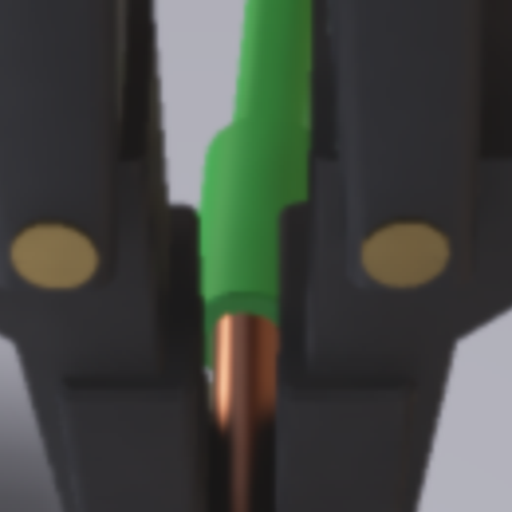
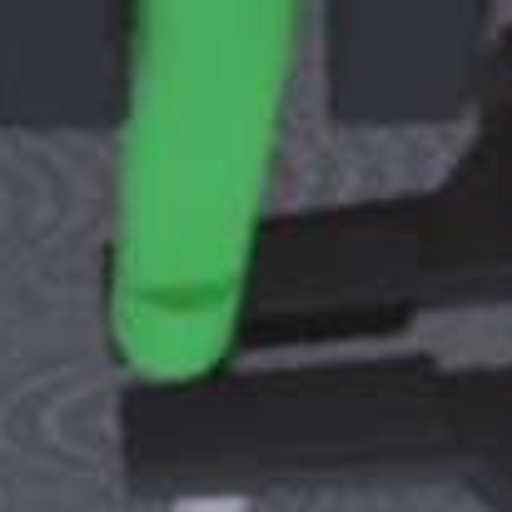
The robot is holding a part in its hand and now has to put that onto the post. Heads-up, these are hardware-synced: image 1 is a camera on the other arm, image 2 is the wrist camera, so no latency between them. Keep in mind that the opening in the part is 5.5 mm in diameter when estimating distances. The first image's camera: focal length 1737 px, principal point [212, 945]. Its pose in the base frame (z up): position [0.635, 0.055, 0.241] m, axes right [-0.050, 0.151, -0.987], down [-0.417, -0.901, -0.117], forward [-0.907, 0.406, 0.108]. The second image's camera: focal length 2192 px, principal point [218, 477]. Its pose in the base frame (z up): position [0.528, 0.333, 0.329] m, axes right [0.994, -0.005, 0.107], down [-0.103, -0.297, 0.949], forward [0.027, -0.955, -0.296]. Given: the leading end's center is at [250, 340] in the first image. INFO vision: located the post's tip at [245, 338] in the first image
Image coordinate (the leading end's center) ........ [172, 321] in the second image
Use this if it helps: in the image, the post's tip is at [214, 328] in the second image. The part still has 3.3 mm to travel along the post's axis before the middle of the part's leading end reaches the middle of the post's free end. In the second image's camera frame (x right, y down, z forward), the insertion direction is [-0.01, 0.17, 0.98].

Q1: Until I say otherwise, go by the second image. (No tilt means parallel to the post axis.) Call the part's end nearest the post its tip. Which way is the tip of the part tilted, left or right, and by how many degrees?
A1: Left, 3.0 degrees
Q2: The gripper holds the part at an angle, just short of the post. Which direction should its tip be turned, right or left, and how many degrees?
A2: Right, 3.0 degrees
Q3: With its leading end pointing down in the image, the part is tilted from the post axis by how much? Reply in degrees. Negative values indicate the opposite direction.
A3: 4.1
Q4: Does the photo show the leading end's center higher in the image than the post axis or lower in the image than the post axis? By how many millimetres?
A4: 0.2 mm lower
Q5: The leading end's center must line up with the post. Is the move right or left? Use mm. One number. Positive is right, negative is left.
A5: 3.7
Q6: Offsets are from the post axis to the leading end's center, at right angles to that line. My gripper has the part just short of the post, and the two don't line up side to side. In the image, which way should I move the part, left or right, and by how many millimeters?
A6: Right, 3.7 mm
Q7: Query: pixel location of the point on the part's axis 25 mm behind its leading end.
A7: [185, 218]
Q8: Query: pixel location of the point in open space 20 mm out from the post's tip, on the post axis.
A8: [216, 267]
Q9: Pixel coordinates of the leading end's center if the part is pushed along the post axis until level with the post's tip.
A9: [172, 330]
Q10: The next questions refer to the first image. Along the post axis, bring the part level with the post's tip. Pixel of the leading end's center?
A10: [249, 373]
